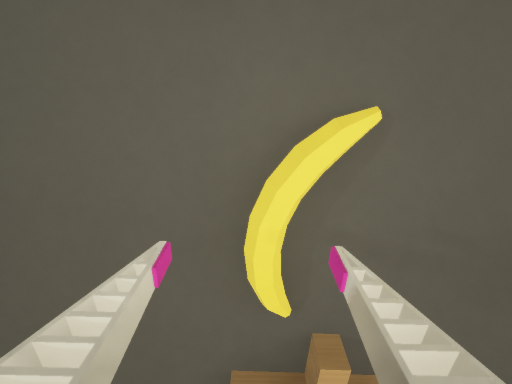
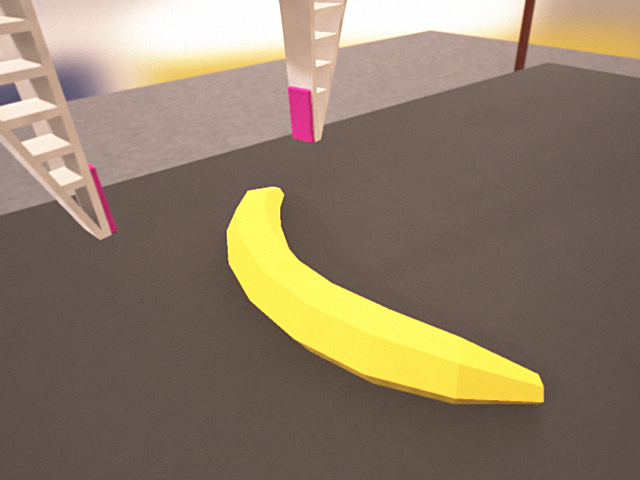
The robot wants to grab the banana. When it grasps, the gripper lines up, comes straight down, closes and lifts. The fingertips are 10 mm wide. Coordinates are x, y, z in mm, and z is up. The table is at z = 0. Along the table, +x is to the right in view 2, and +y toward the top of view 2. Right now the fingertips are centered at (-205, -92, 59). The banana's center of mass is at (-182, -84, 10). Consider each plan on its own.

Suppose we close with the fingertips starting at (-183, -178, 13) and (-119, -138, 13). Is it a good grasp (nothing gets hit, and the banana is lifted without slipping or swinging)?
No

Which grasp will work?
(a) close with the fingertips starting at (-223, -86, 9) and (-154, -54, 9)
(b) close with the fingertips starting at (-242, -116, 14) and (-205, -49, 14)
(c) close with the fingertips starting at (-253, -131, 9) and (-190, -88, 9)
(a)

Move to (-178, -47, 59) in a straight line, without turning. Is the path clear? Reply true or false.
true

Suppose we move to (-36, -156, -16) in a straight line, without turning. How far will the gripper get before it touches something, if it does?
About 156 mm

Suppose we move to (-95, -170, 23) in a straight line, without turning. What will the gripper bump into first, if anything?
The cross-shaped wooden block

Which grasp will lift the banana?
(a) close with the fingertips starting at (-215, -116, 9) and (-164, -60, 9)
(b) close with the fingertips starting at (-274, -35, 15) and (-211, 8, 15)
(a)
